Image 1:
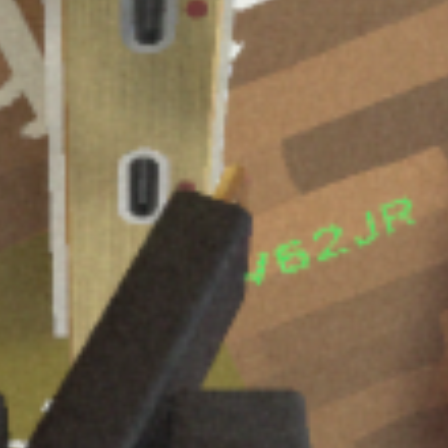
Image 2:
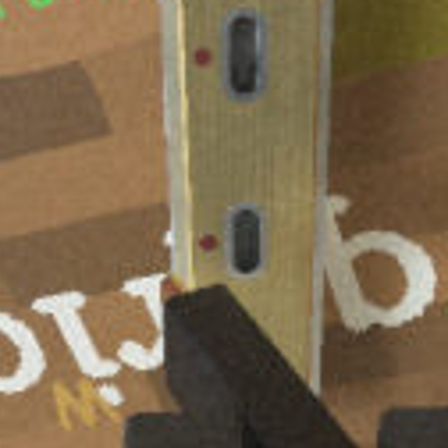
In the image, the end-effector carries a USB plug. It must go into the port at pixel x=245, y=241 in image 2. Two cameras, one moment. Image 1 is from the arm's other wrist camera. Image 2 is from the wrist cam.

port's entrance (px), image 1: (143, 187)
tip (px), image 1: (236, 194)
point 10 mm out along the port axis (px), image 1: (145, 261)
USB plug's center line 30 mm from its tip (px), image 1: (110, 431)
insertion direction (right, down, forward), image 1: [0.00, -0.68, 0.74]
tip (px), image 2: (170, 302)
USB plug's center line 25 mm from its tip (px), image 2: (266, 433)
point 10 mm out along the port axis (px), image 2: (247, 291)
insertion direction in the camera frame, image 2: [-0.03, -0.59, 0.81]
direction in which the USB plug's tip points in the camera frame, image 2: [-0.44, -0.53, 0.73]
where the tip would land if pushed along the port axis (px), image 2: (171, 275)
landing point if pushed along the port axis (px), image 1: (232, 155)
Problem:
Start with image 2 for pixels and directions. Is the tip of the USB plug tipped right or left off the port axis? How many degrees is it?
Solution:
left, 24.3 degrees
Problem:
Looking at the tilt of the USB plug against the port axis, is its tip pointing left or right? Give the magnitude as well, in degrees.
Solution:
left, 24.3 degrees
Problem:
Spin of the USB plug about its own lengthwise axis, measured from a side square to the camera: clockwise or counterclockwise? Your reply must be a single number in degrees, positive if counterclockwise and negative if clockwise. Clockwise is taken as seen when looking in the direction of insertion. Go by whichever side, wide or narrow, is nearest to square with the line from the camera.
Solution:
-26.6
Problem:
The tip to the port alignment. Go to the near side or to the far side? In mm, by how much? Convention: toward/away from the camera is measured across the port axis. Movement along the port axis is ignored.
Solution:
near side, 4.9 mm
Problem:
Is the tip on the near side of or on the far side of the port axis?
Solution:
far side
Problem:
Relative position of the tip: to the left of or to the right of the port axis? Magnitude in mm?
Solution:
left, 8.6 mm
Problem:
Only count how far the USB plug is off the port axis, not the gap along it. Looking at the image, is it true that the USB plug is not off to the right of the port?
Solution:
Yes
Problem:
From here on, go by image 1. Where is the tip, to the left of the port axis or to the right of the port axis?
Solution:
right
